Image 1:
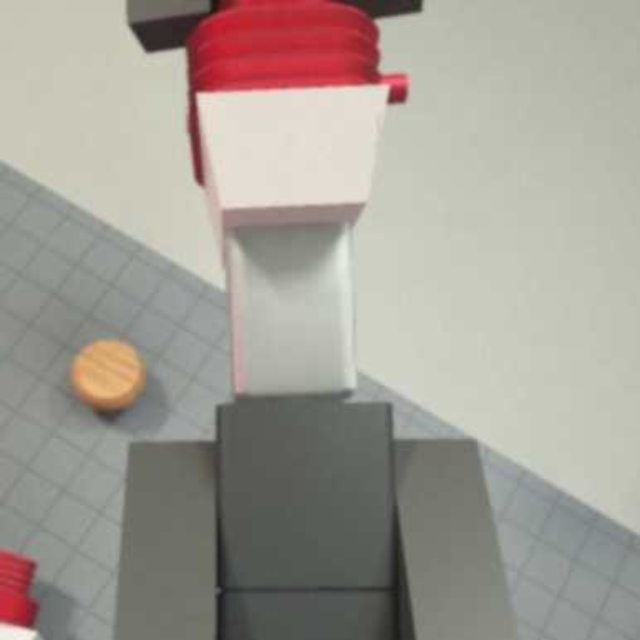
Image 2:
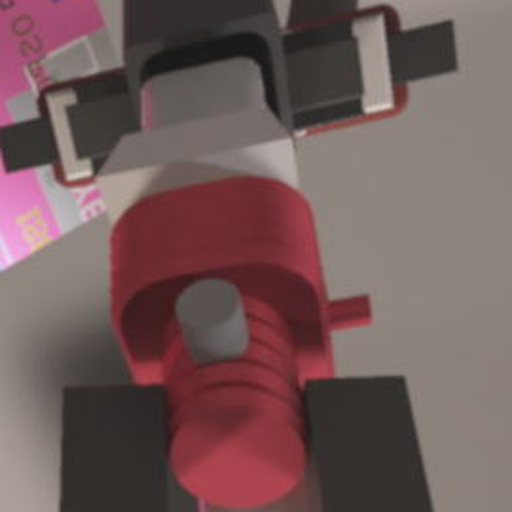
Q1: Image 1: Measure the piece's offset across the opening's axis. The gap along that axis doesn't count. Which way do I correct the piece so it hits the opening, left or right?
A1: right
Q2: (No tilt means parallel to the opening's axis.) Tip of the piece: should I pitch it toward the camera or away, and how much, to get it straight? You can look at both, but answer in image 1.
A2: Toward, 10°
